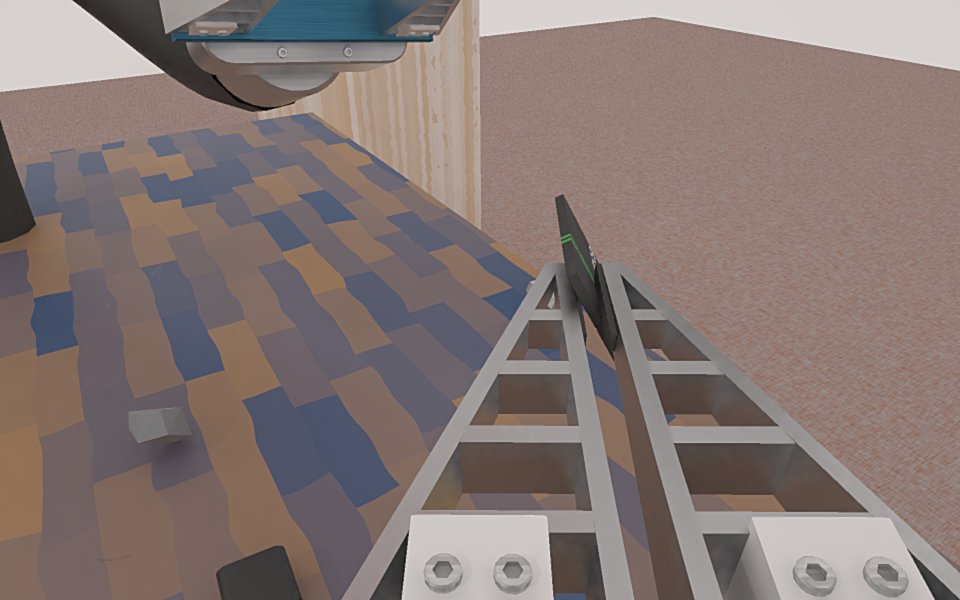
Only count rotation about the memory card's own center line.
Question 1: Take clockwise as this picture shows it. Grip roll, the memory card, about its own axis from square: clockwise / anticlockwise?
Anticlockwise
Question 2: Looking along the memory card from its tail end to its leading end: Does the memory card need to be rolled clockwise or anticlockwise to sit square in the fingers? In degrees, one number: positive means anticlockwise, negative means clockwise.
-28
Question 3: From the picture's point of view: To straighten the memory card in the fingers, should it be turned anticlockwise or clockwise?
Clockwise
